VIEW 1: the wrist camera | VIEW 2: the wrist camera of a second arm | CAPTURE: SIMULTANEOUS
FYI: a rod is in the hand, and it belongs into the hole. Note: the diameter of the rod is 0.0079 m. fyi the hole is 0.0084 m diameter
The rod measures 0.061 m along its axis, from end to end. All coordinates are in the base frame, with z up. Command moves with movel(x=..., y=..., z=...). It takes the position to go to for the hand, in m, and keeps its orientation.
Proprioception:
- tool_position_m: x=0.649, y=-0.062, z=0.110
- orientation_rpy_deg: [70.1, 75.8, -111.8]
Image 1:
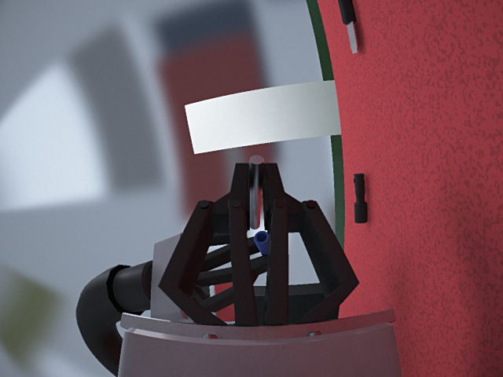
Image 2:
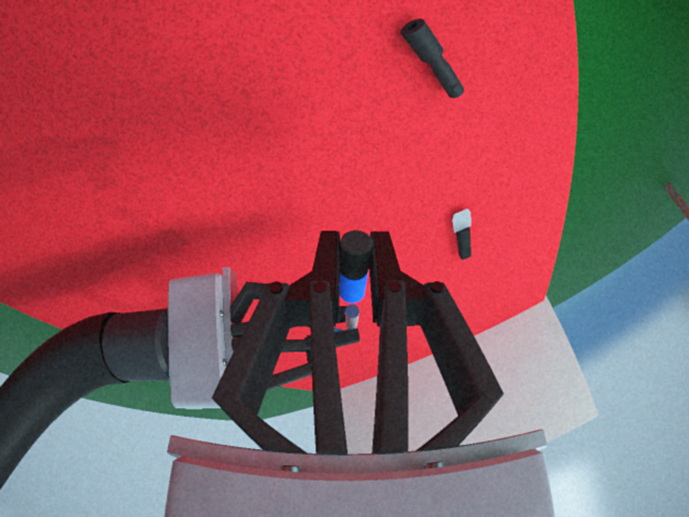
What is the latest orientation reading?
[70.1, 75.8, -111.8]
